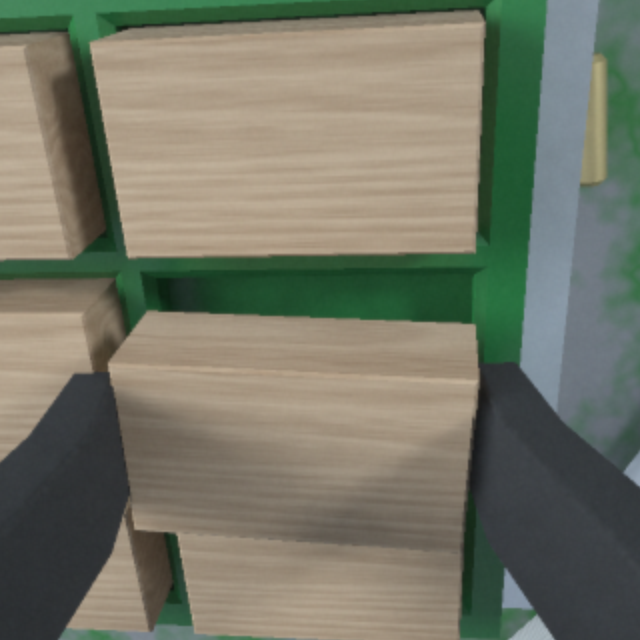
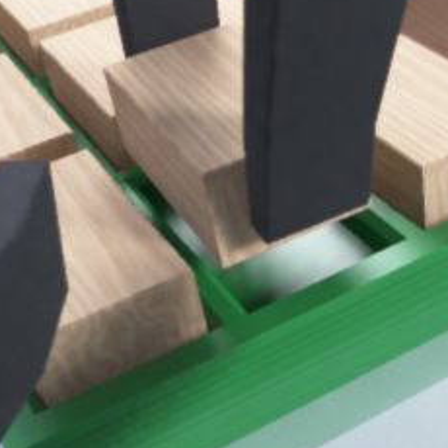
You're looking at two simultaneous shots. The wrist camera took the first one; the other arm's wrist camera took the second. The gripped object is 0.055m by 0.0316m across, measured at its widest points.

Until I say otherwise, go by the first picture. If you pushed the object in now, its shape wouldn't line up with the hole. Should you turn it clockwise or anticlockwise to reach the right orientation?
Turn it anticlockwise.

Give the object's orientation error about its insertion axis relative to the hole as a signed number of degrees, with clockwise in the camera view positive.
3°

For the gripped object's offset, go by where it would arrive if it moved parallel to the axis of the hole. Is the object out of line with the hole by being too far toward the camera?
No

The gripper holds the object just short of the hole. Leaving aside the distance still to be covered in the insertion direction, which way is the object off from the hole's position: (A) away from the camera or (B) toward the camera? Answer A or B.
A
